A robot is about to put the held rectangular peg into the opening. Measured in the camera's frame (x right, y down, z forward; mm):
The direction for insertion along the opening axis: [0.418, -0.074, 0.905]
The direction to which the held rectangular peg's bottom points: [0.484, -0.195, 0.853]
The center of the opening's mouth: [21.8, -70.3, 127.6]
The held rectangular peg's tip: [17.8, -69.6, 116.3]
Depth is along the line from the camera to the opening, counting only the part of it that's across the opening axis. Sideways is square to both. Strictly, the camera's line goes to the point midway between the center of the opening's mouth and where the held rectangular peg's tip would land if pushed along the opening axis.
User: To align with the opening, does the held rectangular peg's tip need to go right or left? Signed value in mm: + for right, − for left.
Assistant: -1
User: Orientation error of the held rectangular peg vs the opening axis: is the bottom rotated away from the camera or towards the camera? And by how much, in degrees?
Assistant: Away, 4°
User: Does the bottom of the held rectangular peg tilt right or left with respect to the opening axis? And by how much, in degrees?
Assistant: Right, 7°
